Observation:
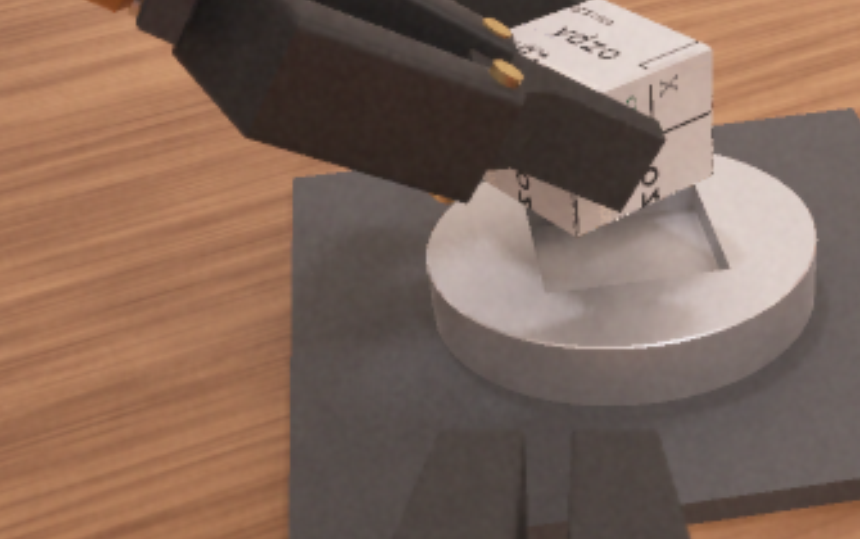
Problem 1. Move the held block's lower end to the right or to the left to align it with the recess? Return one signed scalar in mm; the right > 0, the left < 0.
4.8

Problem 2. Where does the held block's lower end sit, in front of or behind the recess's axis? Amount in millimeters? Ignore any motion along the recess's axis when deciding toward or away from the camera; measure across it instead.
Behind, 5.3 mm

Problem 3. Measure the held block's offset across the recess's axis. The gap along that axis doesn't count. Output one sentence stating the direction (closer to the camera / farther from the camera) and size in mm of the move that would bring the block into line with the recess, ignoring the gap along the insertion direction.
Move it 5.3 mm closer to the camera.

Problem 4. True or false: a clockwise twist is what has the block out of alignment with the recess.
False

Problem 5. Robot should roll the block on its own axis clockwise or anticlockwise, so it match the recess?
clockwise

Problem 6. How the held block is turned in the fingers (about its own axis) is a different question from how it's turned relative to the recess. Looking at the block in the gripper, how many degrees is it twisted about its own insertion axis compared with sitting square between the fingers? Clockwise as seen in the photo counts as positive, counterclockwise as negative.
-29°

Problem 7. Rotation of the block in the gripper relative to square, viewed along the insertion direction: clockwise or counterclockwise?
Counterclockwise
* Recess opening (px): [623, 234]
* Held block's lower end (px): [591, 177]
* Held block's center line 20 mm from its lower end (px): [584, 69]
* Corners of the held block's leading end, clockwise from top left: [478, 177], [605, 124], [707, 178], [576, 237]
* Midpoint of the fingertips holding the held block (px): [615, 103]
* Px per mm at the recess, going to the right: 5.7
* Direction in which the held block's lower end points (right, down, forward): [0.06, 0.76, 0.65]
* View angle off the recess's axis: 60°
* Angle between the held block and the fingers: 56°
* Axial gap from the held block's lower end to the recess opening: 8.6 mm
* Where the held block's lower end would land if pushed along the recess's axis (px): [594, 221]
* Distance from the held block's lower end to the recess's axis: 7.2 mm
